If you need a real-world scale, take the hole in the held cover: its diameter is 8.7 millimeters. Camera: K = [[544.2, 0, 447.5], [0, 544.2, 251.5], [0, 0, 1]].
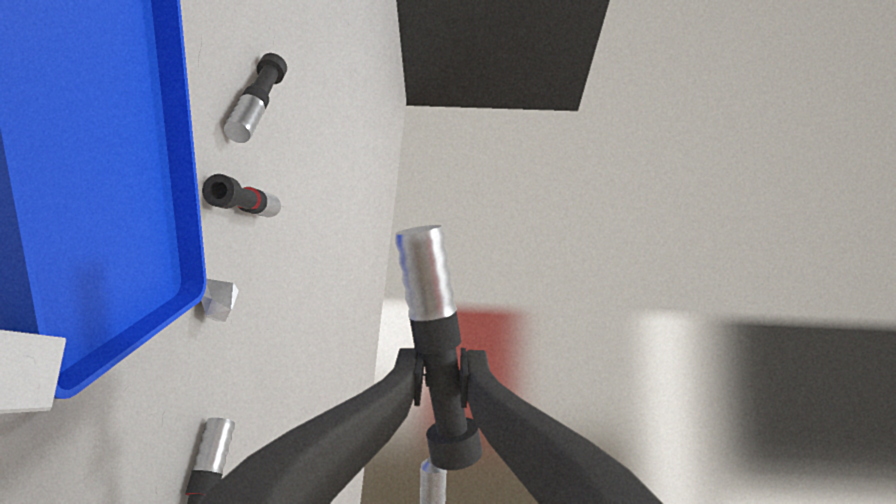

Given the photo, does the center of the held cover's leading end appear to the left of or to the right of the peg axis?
right

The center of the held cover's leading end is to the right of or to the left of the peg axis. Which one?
right

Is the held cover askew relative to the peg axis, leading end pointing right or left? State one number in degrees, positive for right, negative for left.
10.9

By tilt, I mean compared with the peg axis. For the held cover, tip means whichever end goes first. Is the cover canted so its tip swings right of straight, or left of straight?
Right

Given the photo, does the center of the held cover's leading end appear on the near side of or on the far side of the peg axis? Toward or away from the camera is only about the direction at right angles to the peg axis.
near side
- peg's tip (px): [433, 460]
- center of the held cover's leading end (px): [456, 455]
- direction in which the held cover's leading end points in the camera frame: [0.16, 0.97, 0.18]
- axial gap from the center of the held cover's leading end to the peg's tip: 3 mm
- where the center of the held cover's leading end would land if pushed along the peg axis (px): [456, 465]
